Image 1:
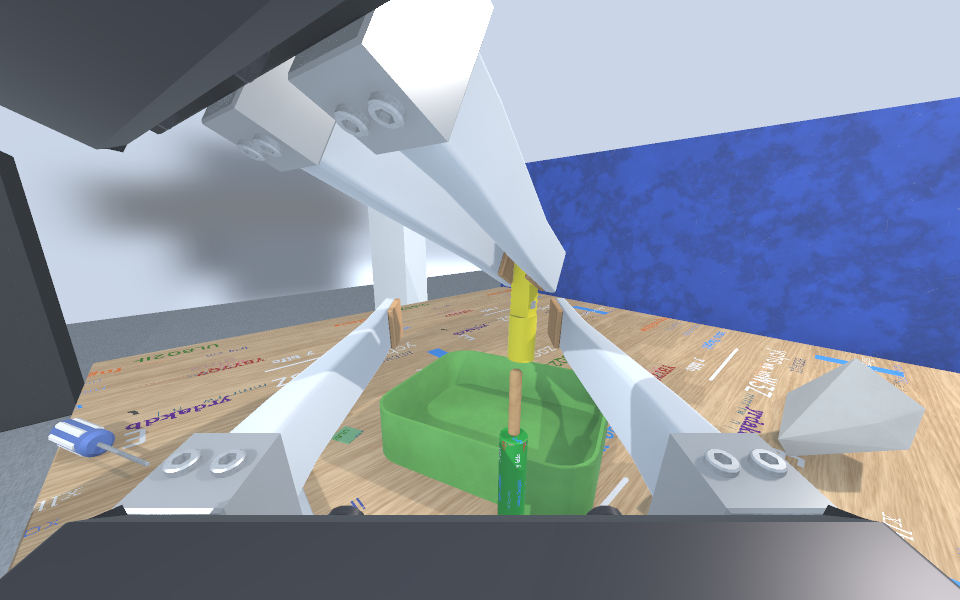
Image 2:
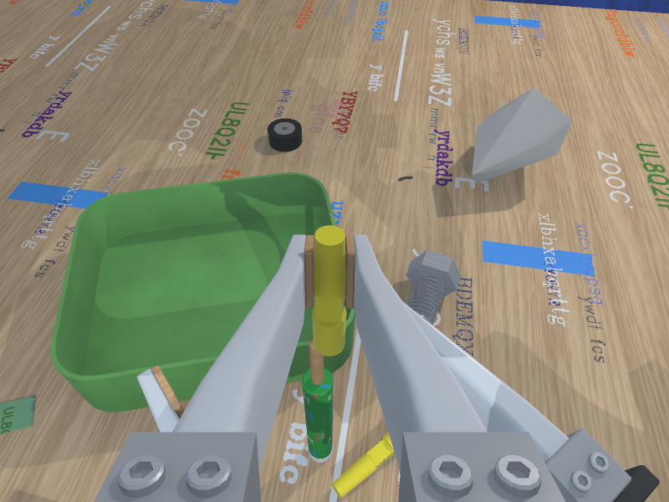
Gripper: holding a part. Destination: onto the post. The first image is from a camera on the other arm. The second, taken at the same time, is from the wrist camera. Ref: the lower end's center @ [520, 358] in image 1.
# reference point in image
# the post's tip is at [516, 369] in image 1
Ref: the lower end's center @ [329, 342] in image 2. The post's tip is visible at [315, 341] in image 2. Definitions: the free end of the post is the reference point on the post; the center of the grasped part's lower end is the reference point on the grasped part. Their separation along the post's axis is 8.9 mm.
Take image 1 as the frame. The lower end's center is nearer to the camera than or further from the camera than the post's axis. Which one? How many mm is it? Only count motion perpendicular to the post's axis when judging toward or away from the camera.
nearer, 7.4 mm
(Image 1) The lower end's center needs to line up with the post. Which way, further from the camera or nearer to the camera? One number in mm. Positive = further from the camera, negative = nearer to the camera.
7.4
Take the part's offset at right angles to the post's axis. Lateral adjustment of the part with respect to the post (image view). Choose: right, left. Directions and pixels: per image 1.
Left
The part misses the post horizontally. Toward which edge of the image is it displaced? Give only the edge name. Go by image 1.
right
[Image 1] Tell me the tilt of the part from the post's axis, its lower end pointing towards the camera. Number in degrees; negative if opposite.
1
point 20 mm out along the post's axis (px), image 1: [517, 327]
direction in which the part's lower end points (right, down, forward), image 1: [-0.02, 0.97, 0.23]
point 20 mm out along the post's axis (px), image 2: [314, 312]
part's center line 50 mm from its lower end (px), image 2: [329, 249]
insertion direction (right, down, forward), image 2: [0.00, 0.65, 0.76]
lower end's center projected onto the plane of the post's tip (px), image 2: [329, 354]
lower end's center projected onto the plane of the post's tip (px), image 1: [519, 377]
